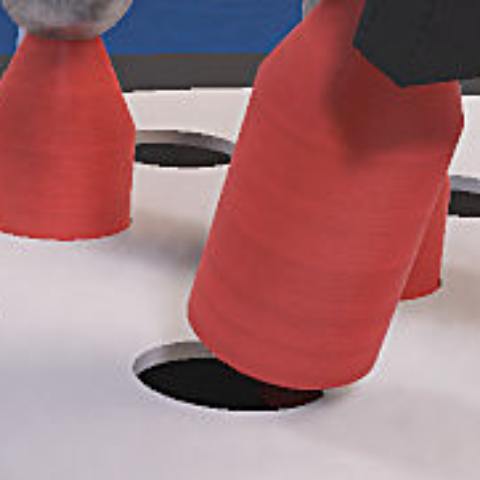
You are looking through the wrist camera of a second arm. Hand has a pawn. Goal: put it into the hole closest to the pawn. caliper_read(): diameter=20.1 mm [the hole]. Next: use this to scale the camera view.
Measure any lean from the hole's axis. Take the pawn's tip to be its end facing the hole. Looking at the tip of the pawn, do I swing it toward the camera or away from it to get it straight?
Toward
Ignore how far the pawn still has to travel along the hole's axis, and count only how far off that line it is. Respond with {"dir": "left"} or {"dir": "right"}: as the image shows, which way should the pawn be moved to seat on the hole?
{"dir": "left"}
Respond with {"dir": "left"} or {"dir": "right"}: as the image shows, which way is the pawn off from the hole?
{"dir": "right"}
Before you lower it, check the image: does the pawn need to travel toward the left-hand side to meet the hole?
Yes
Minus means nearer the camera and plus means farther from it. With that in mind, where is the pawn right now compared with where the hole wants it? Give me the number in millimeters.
-2.5 mm
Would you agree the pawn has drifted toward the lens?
Yes
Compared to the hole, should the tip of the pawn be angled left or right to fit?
Right.
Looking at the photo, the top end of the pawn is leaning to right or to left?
right
